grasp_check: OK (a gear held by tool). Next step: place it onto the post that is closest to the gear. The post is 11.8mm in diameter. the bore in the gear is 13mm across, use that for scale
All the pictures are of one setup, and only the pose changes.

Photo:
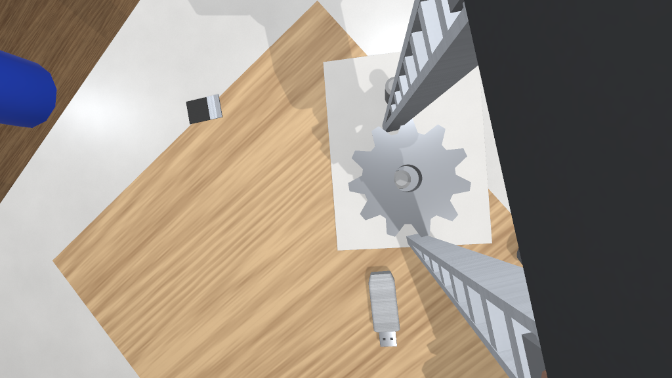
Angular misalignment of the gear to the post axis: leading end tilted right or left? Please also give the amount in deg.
0 degrees

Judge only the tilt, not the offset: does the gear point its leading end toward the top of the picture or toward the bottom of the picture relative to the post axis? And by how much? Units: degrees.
0 degrees

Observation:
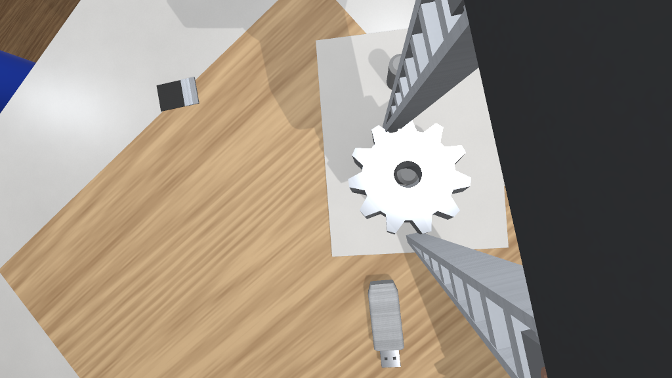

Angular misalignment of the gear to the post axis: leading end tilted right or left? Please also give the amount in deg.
2 degrees right

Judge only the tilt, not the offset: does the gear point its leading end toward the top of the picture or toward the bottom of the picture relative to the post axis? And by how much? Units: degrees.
11 degrees down

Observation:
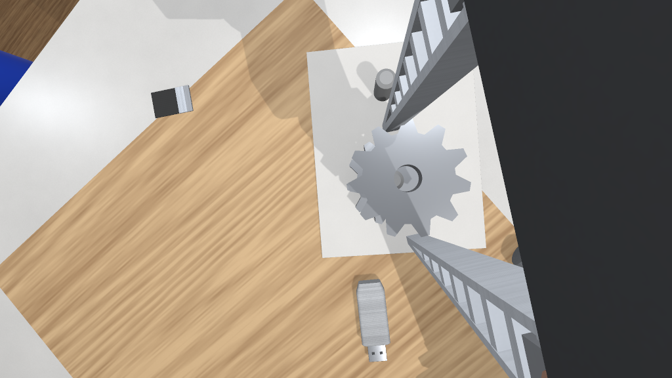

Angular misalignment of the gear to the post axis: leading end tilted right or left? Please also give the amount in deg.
4 degrees right

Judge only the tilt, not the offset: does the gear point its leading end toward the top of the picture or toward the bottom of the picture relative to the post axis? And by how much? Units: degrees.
0 degrees

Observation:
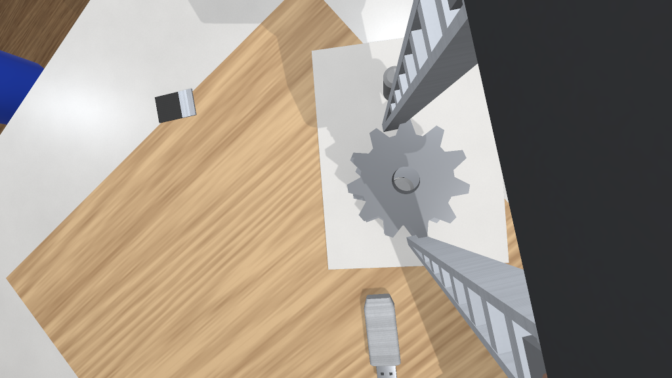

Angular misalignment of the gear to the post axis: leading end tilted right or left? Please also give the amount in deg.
5 degrees right

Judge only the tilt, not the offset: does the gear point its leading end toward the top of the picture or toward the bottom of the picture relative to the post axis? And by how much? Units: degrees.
4 degrees up

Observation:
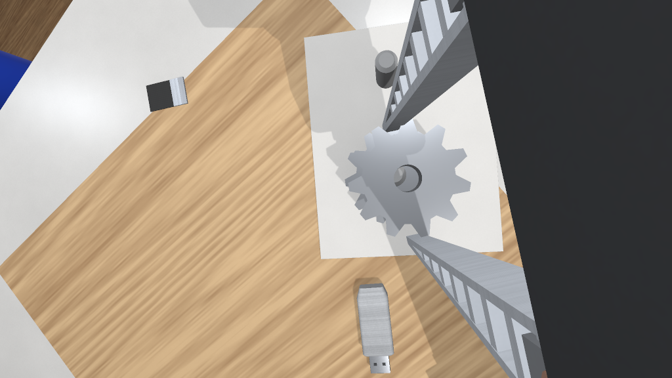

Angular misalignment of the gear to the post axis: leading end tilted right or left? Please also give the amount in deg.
0 degrees

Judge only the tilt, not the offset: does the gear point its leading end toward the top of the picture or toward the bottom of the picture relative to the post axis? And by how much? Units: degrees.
0 degrees

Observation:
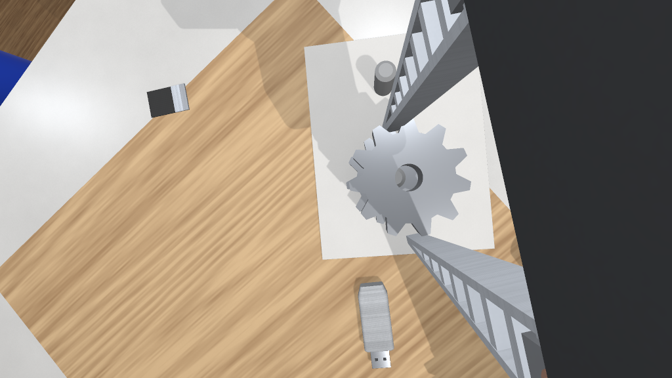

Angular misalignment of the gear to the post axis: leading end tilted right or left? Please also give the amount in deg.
0 degrees

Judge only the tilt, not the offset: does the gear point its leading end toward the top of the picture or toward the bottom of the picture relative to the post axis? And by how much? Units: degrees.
0 degrees

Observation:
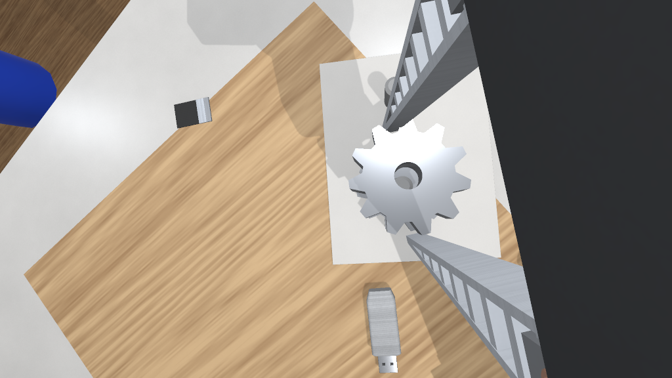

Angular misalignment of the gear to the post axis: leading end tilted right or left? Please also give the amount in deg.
0 degrees

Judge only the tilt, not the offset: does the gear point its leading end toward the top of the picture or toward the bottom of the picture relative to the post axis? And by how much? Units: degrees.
3 degrees down

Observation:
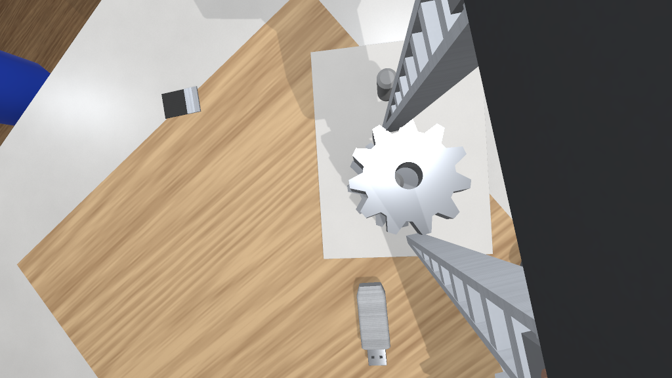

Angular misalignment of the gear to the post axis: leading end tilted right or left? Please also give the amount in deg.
2 degrees left

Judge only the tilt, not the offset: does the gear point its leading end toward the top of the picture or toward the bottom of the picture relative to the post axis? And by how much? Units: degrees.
7 degrees down
